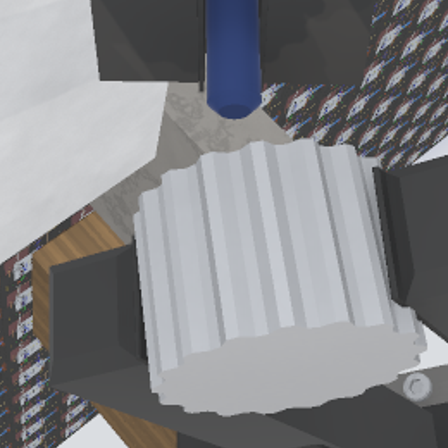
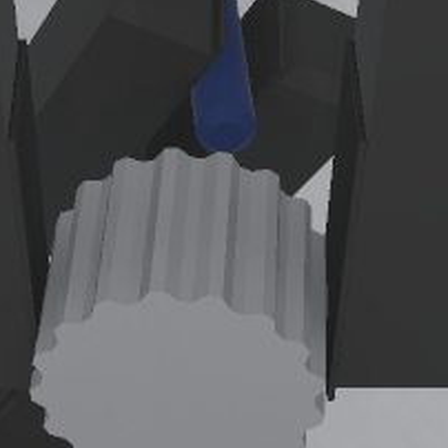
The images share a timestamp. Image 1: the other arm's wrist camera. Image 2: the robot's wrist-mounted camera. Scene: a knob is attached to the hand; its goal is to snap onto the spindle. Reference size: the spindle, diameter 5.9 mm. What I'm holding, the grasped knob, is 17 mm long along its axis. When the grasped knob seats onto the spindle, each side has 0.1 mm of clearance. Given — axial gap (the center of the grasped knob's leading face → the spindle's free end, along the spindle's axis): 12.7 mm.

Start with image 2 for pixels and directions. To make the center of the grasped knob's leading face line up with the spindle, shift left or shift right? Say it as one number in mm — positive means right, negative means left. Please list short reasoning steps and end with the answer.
Leading end at [190, 257], spindle at [226, 137]
Gap along the axis ≈ 12.7 mm
Pushed straight on, it lands at [180, 166]
Its miss has a component of 49.4 px left
Scale that way ≈ 10.34 px/mm
Offset = 49.4 / 10.34 = 4.8 mm
=> +4.8
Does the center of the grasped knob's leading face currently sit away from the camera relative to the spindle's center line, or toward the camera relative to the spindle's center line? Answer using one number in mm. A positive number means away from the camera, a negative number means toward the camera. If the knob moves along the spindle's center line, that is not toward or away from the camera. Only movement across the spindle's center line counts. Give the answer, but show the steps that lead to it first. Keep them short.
Image 2: leading end at [190, 257], spindle at [226, 137]
Image 1: leading end at [261, 203], spindle at [234, 111]
Let g be the gap along the axis, d the offset away from image 2's camera, and s the offset to the right in image 2
s ≈ -4.8 mm
In image 2 it looks 10.1 mm out along the axis: 0.63 g + 0.78 d + 0.02 s = 10.1
In image 1 it looks 9.0 mm out along the axis: 0.89 g - 0.39 d + 0.25 s = 9.0
Solving: g = 12.7 mm, d = 2.8 mm
=> +2.8
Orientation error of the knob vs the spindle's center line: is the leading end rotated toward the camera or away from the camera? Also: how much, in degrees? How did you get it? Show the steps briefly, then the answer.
If it were straight, the knob would be seen about 44° from end-on
It's seen about 43° from end-on
Its rear end leans 44 - 43 = 1° toward the camera, so its leading end points away from the camera
=> 1 degree away
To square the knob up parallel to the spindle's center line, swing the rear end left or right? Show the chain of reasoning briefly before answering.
Leading end at [190, 257]
10 mm back along its center line: [183, 336]
If it were straight, that would be at [198, 336]
The difference has a component of 14.9 px left
At about 11.37 px/mm, that's 14.9 / 11.37 = 1.3 mm
Its rear end leans asin(1.3 / 10) = 7° that way, so its leading end points right
=> Right
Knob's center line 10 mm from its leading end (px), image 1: [277, 298]
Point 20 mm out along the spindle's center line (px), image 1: [238, 291]
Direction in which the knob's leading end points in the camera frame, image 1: [-0.14, -0.86, 0.48]
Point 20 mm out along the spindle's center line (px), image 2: [246, 284]
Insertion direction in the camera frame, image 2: [-0.07, -0.78, 0.62]
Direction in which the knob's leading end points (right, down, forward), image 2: [0.06, -0.78, 0.62]
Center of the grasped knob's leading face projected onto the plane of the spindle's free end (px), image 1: [257, 89]
